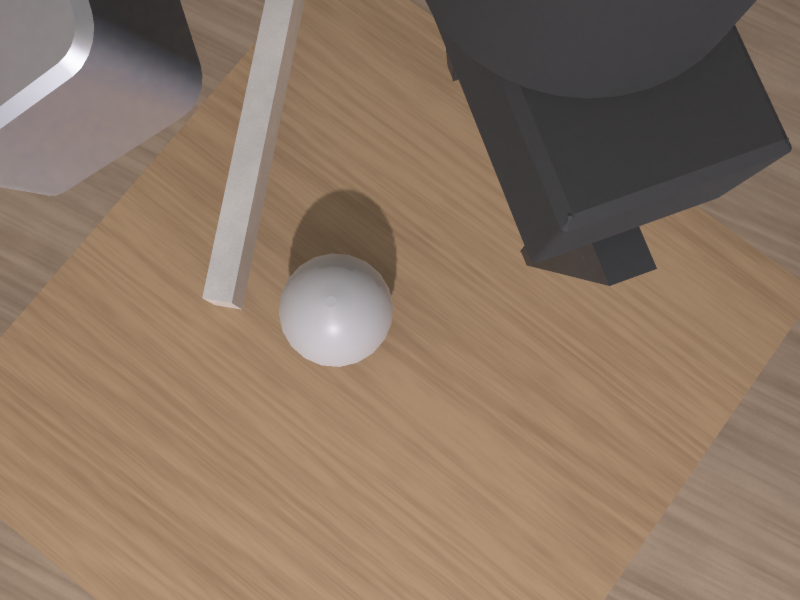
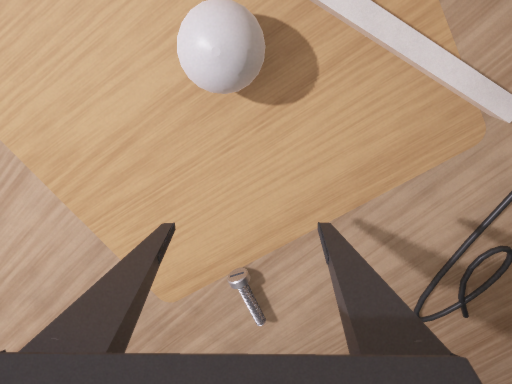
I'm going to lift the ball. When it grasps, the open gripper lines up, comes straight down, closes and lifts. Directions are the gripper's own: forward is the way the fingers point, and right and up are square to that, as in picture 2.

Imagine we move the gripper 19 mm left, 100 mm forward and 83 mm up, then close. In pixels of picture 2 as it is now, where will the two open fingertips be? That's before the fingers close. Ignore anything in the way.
[167, 46] and [276, 44]

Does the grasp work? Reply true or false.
true
